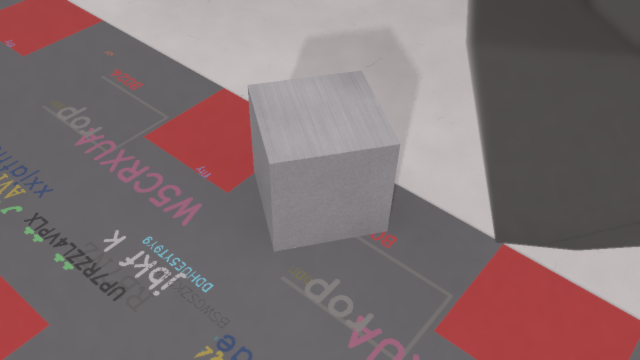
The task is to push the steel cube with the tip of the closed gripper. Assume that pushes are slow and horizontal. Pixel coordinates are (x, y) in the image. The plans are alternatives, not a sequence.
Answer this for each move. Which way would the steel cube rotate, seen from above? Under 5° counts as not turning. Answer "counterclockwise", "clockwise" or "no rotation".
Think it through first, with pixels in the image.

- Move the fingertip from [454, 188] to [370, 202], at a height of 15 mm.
Center of mass: [318, 159]
Looking along the push, its line passes 21 mm left of the center of mass.
Pushing on the left turns it clockwise.
Answer: clockwise

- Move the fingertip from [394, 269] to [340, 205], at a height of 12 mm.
Center of mass: [318, 159]
The line of the push goes through the center of mass.
That leaves almost no lever to turn it.
Answer: no rotation
